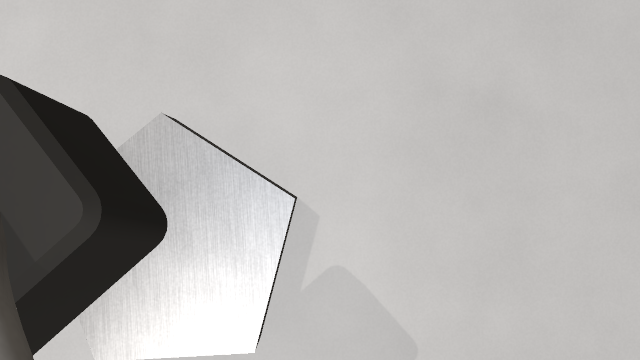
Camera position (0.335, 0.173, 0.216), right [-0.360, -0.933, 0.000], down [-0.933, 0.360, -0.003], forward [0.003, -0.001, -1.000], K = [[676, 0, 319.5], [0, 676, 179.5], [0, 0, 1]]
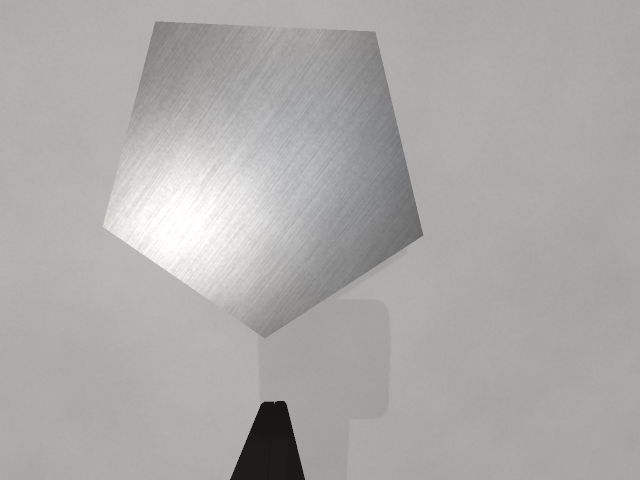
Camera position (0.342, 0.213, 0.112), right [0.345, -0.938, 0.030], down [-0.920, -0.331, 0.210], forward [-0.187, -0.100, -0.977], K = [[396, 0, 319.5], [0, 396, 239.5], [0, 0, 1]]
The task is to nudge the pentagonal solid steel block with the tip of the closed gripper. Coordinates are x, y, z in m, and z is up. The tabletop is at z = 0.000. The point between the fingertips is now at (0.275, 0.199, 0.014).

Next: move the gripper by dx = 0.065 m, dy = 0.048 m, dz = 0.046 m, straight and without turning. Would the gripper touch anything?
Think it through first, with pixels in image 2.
Path of the gripper's tip: (274, 405) to (35, 68)
Height above the table: 0.014 m to 0.060 m
Nothing is in the way.
Answer: No
